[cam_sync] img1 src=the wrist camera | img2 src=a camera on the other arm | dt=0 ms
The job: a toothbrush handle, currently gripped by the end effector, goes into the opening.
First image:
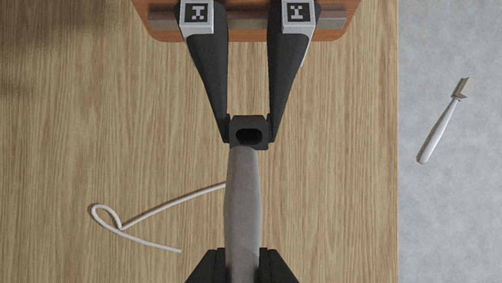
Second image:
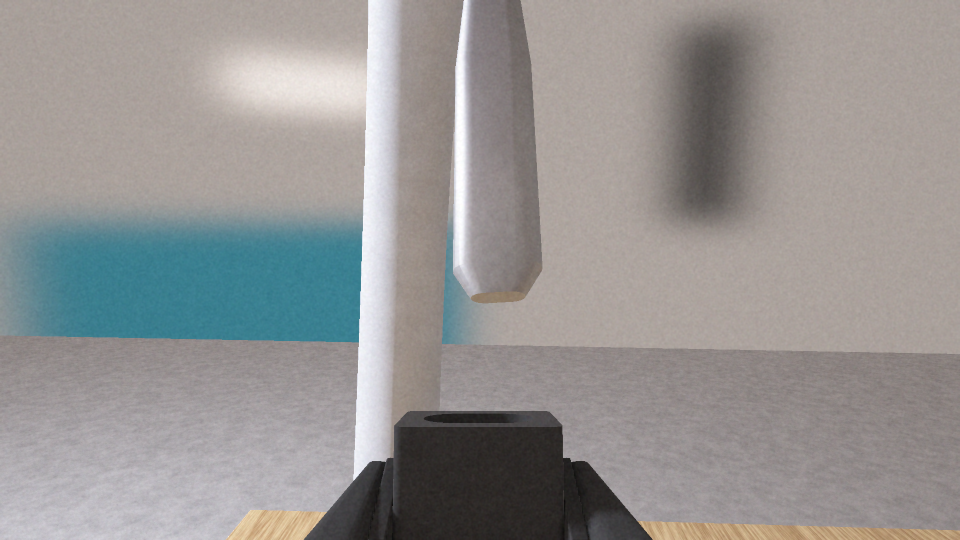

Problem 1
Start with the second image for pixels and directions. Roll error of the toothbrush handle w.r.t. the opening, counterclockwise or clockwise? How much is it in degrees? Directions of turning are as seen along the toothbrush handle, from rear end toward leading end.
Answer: 9° clockwise
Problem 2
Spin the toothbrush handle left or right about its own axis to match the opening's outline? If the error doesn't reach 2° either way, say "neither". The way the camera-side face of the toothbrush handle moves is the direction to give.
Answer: right
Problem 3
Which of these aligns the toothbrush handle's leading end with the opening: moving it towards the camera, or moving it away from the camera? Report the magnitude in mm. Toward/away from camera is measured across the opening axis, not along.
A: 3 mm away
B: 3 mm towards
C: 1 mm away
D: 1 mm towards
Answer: B
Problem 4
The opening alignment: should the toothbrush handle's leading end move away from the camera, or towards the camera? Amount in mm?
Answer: 3 mm towards
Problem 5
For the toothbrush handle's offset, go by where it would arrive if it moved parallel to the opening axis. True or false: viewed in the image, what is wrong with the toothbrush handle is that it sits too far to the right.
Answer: True
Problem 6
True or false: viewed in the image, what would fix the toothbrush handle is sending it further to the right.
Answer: False
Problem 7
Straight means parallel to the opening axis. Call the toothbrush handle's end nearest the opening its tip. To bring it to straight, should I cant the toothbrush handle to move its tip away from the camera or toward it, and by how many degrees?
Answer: Tip away from the camera, 16°
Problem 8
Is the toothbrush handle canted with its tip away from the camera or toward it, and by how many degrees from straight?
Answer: Tip toward the camera, 16°
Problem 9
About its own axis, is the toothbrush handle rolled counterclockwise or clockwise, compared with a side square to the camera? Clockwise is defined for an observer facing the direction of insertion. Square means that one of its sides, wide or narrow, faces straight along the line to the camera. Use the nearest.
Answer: clockwise
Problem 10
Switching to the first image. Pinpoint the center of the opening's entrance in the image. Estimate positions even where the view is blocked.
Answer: [248, 136]
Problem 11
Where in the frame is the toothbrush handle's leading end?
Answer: [243, 150]
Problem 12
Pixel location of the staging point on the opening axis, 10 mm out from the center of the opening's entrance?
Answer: [248, 140]
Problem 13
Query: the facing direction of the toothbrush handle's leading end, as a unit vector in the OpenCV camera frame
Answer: [-0.02, -0.45, 0.89]
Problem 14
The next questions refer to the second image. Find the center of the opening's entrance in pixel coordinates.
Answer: [478, 418]
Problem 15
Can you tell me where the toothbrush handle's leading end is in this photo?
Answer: [497, 297]
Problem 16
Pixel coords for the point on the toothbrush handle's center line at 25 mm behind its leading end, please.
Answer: [494, 146]
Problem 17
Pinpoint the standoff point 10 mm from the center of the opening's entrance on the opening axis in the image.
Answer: [478, 339]
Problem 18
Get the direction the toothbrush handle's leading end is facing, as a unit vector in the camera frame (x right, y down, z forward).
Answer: [0.01, 0.92, -0.39]
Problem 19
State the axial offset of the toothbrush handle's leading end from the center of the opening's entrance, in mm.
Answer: 16
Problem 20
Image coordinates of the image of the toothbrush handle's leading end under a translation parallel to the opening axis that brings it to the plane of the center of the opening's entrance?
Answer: [498, 414]
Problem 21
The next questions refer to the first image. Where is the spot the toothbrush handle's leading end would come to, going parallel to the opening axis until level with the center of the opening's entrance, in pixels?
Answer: [243, 143]
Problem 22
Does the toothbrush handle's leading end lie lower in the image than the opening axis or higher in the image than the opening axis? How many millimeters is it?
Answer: 3 mm lower
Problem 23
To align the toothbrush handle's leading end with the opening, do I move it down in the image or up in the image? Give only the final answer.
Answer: up
